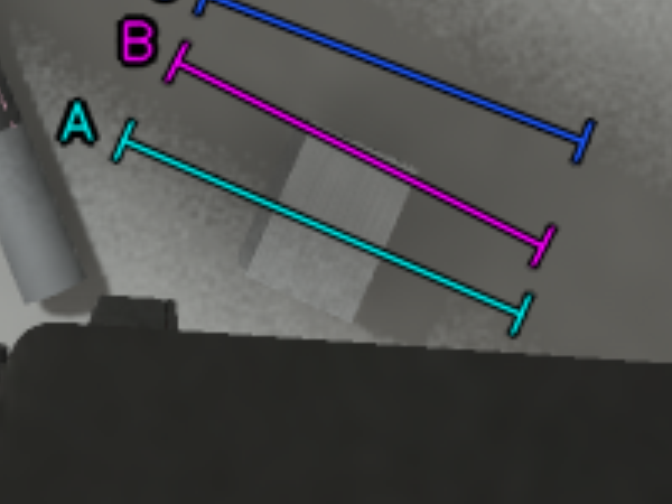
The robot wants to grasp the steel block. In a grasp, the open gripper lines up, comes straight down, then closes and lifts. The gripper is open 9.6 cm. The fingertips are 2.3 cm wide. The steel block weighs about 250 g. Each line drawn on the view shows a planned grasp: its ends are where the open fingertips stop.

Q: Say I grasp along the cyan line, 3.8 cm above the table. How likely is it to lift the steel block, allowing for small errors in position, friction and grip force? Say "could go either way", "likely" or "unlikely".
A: unlikely
